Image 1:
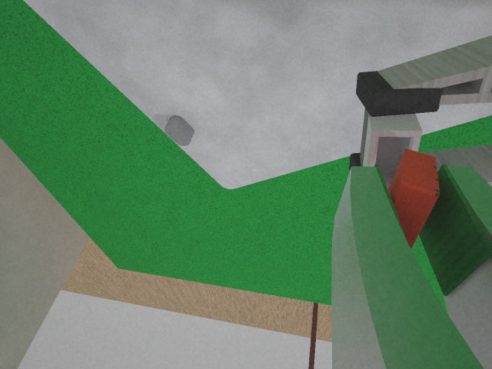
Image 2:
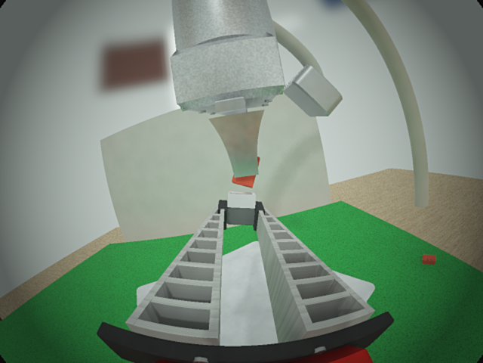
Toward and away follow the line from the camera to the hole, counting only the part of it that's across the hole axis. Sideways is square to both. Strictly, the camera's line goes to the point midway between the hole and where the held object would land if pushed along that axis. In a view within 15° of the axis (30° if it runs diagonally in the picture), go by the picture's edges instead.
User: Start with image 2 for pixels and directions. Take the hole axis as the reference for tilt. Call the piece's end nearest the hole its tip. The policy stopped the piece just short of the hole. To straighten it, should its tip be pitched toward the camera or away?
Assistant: Its tip should be pitched away from the camera.

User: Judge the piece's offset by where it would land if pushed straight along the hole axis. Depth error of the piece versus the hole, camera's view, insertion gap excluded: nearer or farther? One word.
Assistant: nearer

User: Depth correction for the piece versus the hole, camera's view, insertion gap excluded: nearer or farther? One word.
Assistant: farther

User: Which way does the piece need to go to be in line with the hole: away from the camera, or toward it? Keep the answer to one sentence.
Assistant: It needs to go away from the camera.

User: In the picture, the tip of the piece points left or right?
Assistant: left

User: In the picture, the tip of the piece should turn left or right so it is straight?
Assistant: right
